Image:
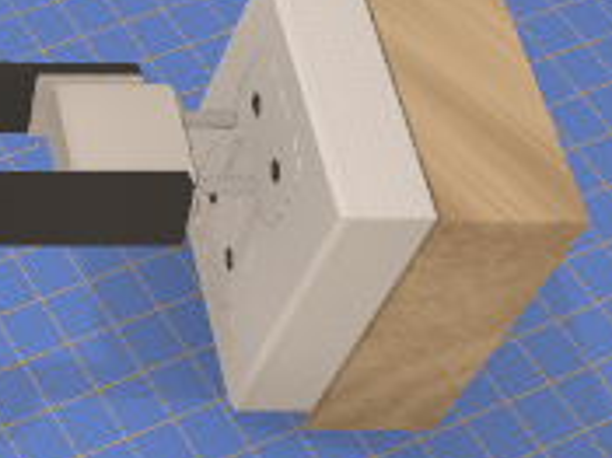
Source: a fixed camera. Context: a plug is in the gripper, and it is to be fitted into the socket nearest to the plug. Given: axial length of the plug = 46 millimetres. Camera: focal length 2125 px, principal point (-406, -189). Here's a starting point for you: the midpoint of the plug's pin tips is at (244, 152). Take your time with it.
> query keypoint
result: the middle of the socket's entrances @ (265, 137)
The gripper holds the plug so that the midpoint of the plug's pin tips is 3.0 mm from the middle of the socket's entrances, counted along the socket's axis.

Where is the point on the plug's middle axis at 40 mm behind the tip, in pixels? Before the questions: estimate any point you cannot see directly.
(82, 151)

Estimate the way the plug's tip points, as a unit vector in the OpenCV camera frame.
[1.00, 0.01, 0.05]

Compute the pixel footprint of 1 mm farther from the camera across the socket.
1.5

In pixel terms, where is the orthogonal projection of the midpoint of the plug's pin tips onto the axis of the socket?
(253, 137)

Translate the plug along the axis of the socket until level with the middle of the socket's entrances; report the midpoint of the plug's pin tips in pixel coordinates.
(256, 152)

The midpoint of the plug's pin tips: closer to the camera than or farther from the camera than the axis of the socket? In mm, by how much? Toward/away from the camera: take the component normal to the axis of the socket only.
Unclear from this view: somewhere between 0.0 mm and 10.0 mm farther. A closer look or another angle would help.

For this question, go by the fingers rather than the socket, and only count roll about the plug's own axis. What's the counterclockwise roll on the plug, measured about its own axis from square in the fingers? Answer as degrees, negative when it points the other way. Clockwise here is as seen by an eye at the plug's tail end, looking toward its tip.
-19.6
